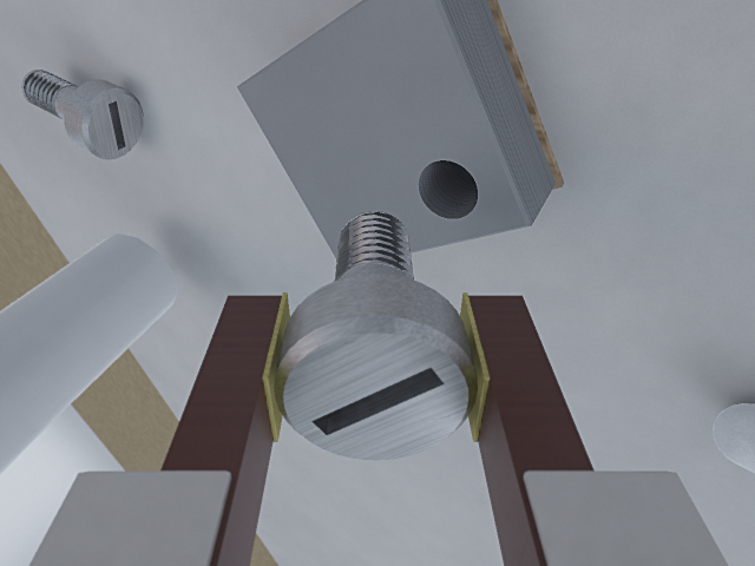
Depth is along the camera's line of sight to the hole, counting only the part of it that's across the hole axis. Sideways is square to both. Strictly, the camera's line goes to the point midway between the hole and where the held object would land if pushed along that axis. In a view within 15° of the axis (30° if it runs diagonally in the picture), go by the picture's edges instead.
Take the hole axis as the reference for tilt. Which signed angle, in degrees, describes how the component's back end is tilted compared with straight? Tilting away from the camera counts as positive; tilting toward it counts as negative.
-20.9°
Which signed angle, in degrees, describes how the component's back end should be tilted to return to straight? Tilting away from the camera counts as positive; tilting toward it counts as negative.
+20.9°
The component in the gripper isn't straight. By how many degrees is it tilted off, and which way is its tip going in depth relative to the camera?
20.9°, tip away from the camera
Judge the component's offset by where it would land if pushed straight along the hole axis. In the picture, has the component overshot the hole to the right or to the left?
It has overshot to the left.
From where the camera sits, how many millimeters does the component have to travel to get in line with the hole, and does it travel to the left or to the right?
6 mm, to the right
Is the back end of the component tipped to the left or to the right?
right
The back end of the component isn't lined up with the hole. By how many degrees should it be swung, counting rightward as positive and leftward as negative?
-21.3°
